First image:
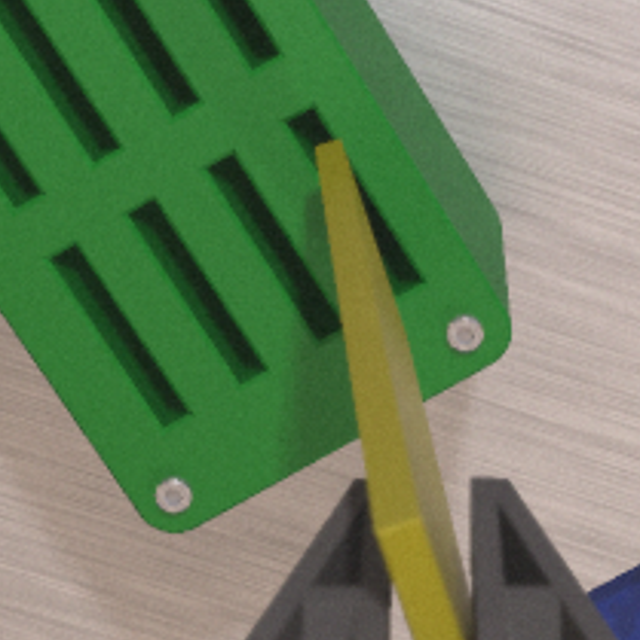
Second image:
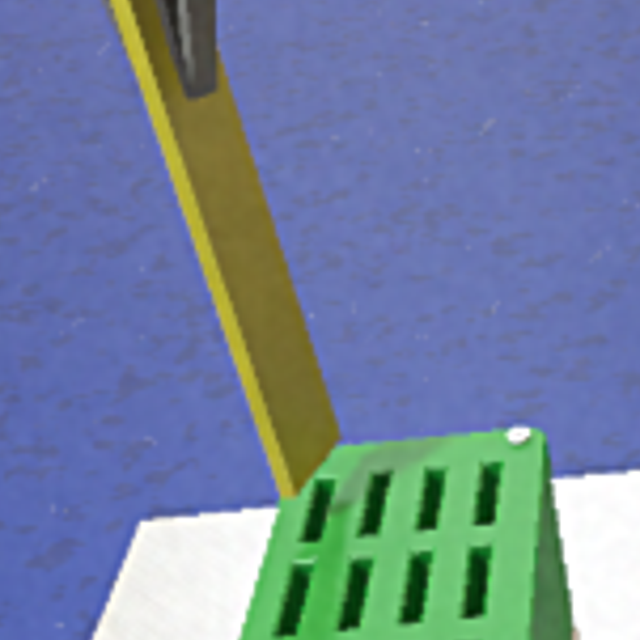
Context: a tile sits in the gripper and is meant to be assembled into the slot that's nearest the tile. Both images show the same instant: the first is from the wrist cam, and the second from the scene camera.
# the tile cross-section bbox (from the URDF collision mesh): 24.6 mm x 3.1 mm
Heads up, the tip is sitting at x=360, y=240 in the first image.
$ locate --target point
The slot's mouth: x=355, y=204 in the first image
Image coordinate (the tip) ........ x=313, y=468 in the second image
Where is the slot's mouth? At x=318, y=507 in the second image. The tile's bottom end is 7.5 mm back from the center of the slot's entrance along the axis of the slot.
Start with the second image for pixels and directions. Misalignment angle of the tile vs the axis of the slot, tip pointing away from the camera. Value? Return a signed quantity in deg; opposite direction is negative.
-4
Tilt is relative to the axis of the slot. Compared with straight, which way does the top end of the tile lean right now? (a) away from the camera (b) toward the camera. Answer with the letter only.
a
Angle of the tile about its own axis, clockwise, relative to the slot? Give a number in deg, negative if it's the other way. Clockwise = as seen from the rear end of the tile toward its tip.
14
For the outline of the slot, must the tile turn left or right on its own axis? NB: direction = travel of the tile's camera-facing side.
Right
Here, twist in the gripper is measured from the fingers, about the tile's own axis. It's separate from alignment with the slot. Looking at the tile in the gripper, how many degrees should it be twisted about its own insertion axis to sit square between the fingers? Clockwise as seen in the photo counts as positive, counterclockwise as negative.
17°
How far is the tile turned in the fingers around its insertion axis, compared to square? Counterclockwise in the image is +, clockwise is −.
17°
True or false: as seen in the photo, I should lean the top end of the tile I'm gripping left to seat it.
False
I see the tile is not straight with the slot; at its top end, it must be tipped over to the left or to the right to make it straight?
It must be tipped to the right.
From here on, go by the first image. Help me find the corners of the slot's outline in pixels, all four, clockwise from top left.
x=285, y=124, x=312, y=108, x=423, y=284, x=396, y=299
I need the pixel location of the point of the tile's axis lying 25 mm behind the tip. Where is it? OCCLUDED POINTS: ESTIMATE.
x=375, y=312
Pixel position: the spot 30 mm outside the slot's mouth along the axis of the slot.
x=342, y=289
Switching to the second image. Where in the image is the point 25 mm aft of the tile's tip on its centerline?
x=273, y=349
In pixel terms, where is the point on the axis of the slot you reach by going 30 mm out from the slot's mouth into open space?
x=285, y=367
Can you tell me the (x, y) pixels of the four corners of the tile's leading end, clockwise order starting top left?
x=328, y=439, x=342, y=438, x=296, y=498, x=281, y=499
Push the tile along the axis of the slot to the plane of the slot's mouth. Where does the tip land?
x=320, y=502
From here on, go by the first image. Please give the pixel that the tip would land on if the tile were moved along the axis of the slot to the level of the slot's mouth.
x=363, y=220
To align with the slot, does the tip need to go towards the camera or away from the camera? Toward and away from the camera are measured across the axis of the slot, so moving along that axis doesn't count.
Towards
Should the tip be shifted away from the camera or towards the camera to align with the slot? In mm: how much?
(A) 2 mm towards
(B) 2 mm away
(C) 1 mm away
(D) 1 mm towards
A
